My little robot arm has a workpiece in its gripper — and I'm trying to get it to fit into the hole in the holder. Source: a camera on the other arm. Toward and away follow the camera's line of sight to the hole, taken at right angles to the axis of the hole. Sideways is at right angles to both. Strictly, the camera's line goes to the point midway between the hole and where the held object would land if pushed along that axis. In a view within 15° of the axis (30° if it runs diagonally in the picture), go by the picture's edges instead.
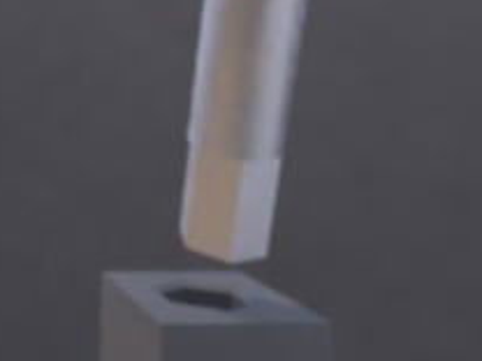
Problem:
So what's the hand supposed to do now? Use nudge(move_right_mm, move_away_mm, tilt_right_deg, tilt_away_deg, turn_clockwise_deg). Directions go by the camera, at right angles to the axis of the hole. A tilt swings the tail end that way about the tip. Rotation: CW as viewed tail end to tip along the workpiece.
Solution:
nudge(-1.4, 2.6, -6, 14, -15)
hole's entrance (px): [204, 294]
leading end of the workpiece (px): [220, 246]
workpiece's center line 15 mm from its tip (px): [242, 90]
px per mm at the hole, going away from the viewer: 2.8
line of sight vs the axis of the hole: 75 degrees
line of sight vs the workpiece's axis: 65 degrees
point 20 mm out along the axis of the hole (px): [206, 86]
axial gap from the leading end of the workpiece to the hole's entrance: 5 mm
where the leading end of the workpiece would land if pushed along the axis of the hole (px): [220, 304]
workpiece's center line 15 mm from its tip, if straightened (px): [221, 83]
